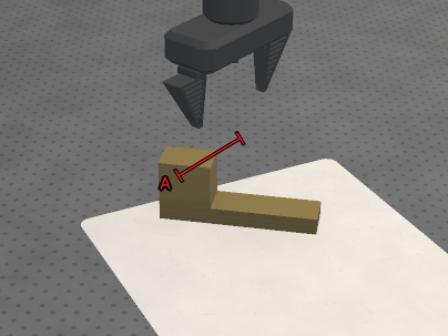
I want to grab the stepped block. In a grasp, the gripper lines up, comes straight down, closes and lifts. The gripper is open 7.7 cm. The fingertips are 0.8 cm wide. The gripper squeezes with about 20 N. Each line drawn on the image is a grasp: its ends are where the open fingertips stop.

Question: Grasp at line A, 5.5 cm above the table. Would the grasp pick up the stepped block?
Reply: No.
